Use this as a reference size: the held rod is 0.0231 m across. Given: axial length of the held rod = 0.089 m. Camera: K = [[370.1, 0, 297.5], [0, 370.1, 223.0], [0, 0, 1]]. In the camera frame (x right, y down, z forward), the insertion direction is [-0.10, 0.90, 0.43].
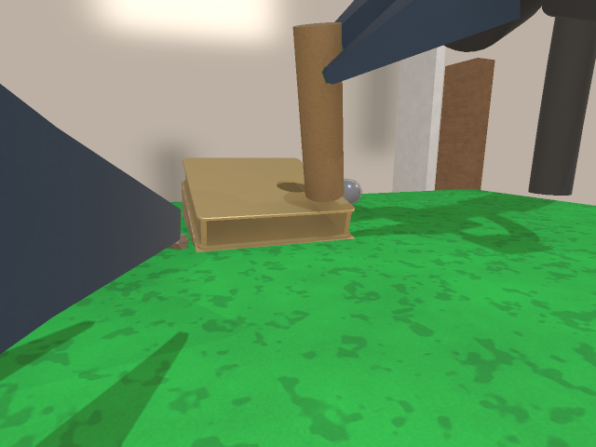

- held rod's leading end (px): [324, 193]
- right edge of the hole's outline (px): [310, 187]
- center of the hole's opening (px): [293, 185]

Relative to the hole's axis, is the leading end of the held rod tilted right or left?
right

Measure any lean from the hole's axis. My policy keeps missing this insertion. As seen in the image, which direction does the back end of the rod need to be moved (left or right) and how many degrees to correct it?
Right, 10 degrees

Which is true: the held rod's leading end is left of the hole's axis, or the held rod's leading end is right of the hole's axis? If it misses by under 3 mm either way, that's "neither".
right
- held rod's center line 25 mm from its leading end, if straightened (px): [330, 152]

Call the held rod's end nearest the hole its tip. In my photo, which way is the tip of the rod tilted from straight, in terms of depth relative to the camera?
Away from the camera

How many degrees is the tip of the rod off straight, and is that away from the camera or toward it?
6°, away from the camera
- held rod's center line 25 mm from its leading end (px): [322, 153]

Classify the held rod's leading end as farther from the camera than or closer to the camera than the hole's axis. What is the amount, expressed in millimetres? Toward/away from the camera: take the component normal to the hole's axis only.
29.9 mm closer

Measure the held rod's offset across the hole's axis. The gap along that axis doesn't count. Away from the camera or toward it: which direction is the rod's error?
Toward the camera.
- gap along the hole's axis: 8.5 mm
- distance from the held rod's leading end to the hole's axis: 36.0 mm
